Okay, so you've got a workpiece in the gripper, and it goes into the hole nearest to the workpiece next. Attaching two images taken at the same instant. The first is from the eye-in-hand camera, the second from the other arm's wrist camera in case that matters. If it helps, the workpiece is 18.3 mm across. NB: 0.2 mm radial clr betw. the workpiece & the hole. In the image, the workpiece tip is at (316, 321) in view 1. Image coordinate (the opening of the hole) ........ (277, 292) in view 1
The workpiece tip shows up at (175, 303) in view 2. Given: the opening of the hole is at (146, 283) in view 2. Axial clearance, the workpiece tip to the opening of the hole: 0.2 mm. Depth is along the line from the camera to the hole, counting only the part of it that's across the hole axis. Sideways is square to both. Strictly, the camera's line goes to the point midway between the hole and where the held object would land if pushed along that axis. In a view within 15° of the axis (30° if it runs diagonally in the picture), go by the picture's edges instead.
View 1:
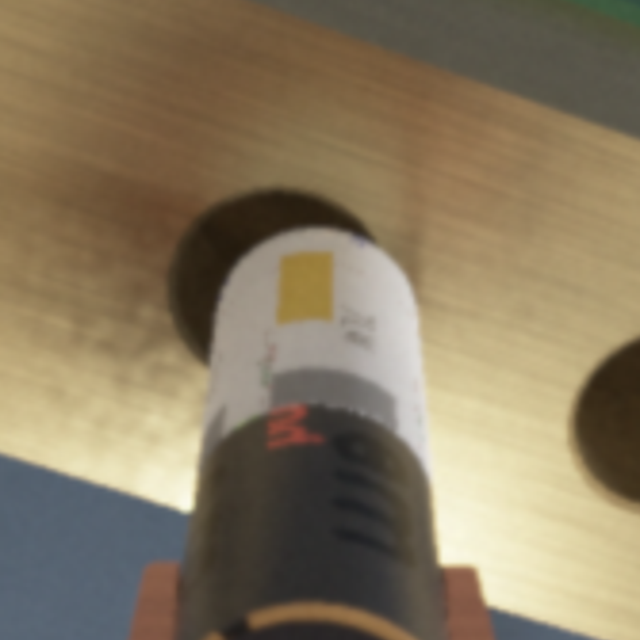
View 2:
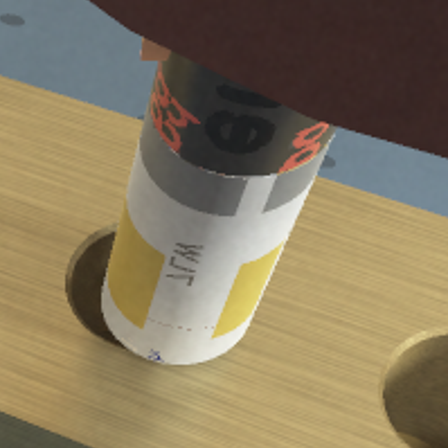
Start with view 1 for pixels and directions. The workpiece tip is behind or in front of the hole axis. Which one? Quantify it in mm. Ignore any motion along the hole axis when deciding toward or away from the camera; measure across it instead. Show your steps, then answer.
View 1: leading end at (316, 321), hole at (277, 292)
View 2: leading end at (175, 303), hole at (146, 283)
Let g be the gap along the axis, d the offset away from view 1's camera, and s the offset to the right in view 1
s ≈ 3.7 mm
In view 1 it looks 2.5 mm out along the axis: 0.37 g + 0.93 d - 0.03 s = 2.5
In view 2 it looks -1.5 mm out along the axis: 0.57 g - 0.81 d + 0.16 s = -1.5
Solving: g = 0.2 mm, d = 2.7 mm
Final answer: Behind, 2.7 mm
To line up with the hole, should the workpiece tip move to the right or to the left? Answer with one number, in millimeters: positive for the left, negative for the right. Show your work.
Leading end at (316, 321), hole at (277, 292)
Gap along the axis ≈ 0.2 mm
Pushed straight in, it lands at (316, 320)
Its miss has a component of 39.9 px to the right
Scale that way ≈ 10.91 px/mm
Offset = 39.9 / 10.91 = 3.7 mm
Final answer: 3.7
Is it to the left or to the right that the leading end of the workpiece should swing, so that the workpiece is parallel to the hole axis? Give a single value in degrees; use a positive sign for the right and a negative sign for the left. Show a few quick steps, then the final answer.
Leading end at (316, 321)
50 mm back along its center line: (311, 605)
If it were straight, that would be at (318, 604)
The difference has a component of 6.9 px to the left
At about 14.57 px/mm, that's 6.9 / 14.57 = 0.5 mm
Its back end leans asin(0.5 / 50) = 1° that way, so its leading end points to the right
Final answer: -1
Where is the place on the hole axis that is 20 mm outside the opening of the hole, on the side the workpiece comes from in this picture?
(273, 383)
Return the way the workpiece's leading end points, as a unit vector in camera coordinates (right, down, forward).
[0.02, -0.51, 0.86]
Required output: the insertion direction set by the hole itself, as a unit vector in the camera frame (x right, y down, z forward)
[0.01, -0.51, 0.86]
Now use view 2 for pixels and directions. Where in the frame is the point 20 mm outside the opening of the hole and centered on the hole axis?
(177, 185)
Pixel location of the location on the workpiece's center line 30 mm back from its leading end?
(228, 147)
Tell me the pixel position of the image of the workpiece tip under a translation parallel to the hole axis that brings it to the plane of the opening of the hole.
(175, 304)
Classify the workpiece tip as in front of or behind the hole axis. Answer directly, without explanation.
In front
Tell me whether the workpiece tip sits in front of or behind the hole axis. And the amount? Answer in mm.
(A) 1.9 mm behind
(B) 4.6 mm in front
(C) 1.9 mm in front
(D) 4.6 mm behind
C
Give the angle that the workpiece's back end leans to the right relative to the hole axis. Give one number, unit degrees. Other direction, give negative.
-1
